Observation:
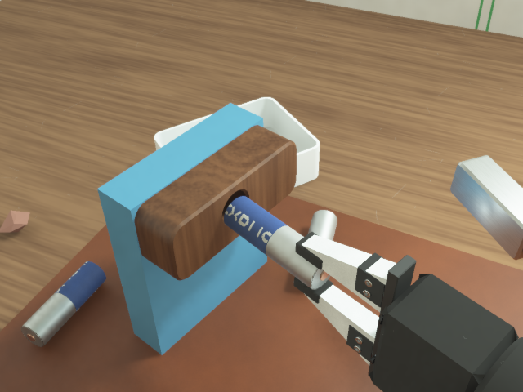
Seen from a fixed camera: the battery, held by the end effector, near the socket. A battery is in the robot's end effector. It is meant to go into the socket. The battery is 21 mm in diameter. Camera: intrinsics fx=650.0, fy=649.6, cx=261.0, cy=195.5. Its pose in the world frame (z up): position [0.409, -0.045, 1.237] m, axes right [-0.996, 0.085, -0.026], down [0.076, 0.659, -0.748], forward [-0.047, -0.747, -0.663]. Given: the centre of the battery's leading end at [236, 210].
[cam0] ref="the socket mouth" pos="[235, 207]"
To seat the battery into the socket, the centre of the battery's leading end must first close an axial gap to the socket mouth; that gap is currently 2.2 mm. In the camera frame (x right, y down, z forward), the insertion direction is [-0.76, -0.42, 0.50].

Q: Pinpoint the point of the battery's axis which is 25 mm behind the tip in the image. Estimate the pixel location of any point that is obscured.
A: [265, 232]

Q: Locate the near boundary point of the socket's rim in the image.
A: [227, 202]

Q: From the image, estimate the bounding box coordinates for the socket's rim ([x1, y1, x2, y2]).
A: [223, 191, 247, 223]

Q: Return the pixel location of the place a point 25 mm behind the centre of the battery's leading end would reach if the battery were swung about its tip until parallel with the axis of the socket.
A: [268, 229]

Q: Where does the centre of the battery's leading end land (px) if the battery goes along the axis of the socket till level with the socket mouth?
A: [233, 209]

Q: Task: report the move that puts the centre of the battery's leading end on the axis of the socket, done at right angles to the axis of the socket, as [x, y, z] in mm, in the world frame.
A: [-1.5, -1.5, -0.1]

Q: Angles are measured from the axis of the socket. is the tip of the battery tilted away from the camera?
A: yes

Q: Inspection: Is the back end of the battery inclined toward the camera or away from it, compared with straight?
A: The back end is inclined 1.7° toward the camera.

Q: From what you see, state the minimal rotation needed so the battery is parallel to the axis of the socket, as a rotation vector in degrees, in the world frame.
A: [1, 1, 5]

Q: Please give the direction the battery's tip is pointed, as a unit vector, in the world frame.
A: [0.64, -0.77, 0.03]

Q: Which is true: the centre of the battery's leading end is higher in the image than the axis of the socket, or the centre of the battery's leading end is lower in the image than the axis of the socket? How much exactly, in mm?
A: 2 mm lower

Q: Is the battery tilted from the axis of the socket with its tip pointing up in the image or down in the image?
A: Up

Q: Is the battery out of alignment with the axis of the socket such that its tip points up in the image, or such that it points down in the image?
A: Up
